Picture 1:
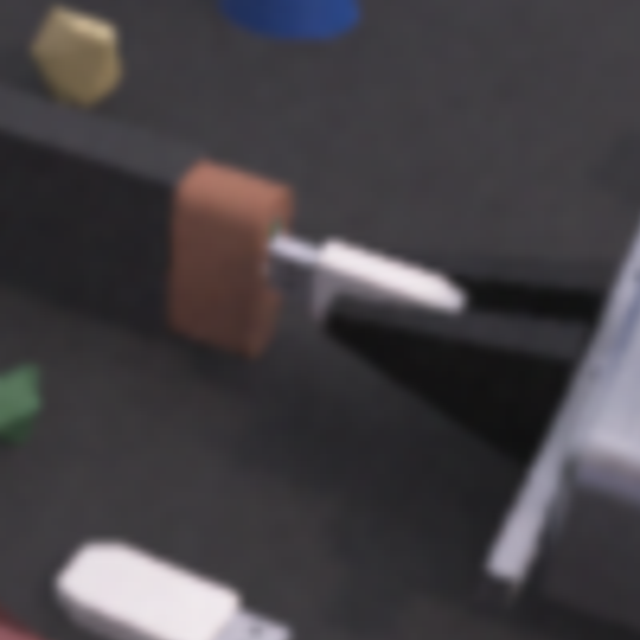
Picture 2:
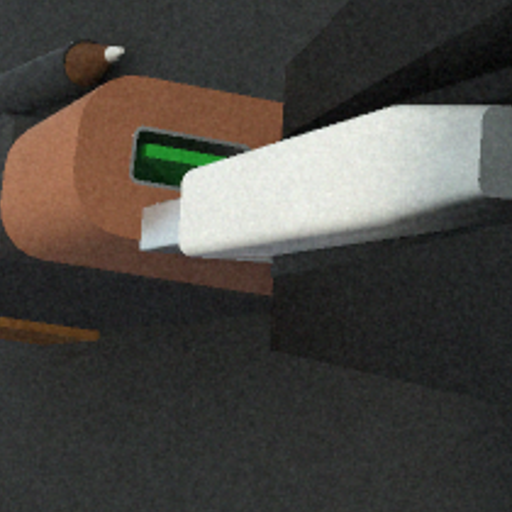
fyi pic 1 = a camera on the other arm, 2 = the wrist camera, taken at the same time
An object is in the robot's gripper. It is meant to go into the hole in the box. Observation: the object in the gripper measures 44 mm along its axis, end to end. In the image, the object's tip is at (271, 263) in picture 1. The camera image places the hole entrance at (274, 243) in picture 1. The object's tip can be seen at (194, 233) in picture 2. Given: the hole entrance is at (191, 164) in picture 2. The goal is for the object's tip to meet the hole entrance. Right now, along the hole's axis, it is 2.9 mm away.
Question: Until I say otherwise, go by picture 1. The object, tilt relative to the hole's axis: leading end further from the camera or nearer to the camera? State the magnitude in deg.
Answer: 1 degree further
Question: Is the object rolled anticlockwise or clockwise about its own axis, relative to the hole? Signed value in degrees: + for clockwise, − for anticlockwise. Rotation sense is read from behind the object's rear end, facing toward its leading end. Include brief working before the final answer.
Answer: Across its leading end, its midline runs from (270, 283) to (273, 242)
Matched to the hole, that would run from (269, 284) to (274, 240)
So it's rolled about 5° anticlockwise
Final answer: -5
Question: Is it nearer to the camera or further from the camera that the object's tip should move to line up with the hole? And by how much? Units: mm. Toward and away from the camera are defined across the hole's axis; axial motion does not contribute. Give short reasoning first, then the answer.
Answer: Picture 1: leading end at (271, 263), hole at (274, 243)
Picture 2: leading end at (194, 233), hole at (191, 164)
Let g be the gap along the axis, d the offset away from picture 1's camera, and s the offset downward in picture 1
s ≈ 4.4 mm
In picture 1 it looks 0.9 mm out along the axis: 0.96 g + 0.29 d = 0.9
In picture 2 it looks -1.8 mm out along the axis: 0.52 g + 0.77 d + 0.37 s = -1.8
Solving: g = 2.9 mm, d = -6.4 mm
Final answer: 6.4 mm further
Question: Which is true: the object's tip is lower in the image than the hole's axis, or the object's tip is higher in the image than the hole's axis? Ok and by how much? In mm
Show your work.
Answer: Leading end at (271, 263), hole at (274, 243)
Gap along the axis ≈ 2.9 mm
Pushed straight in, it lands at (260, 259)
Its miss has a component of 19.7 px toward the bottom of the picture
Scale that way ≈ 4.42 px/mm
Offset = 19.7 / 4.42 = 4.5 mm
Final answer: 4.5 mm lower
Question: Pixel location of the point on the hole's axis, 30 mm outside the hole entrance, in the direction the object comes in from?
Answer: (396, 282)
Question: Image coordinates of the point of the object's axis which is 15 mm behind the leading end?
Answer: (333, 284)
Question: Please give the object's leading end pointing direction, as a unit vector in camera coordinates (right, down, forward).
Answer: [-0.89, -0.28, 0.35]
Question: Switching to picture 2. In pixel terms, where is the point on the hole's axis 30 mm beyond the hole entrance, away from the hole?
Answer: (393, 88)
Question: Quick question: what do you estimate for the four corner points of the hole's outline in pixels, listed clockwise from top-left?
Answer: (138, 129), (249, 149), (243, 198), (132, 179)
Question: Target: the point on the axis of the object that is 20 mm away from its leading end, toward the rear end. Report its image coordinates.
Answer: (319, 208)
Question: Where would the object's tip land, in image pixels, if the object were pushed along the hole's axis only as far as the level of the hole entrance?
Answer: (180, 237)
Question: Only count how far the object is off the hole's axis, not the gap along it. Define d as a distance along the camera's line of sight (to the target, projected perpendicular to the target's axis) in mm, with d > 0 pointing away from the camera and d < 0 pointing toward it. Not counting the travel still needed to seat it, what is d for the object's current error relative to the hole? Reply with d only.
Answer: -3.5
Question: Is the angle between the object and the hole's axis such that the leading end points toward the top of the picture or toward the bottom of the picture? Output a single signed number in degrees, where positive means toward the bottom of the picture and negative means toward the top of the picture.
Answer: -1
